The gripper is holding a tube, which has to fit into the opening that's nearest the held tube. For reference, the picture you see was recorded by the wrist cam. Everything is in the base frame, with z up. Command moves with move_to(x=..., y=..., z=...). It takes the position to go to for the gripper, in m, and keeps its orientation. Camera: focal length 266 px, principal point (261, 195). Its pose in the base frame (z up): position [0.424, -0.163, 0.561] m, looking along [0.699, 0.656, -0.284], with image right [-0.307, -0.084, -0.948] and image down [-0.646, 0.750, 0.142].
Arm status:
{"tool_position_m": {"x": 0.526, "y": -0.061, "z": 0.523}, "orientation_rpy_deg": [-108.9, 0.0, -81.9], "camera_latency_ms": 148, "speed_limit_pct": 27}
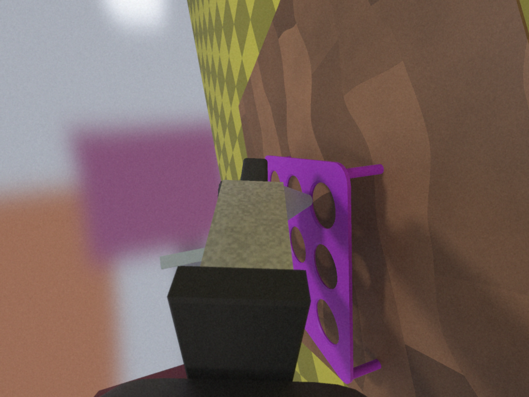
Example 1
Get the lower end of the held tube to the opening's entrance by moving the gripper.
move_to(x=0.515, y=-0.067, z=0.523)
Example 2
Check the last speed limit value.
27%
